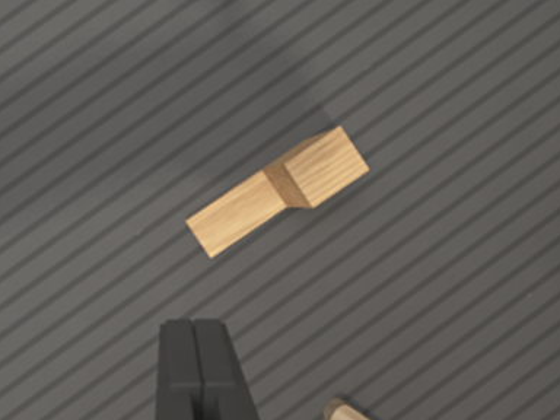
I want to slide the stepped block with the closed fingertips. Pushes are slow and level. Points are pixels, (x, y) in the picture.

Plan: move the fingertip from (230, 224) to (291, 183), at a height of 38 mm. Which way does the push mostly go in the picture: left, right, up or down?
right

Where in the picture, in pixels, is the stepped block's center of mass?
(292, 179)

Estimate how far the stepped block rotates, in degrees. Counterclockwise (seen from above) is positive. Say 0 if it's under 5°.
0
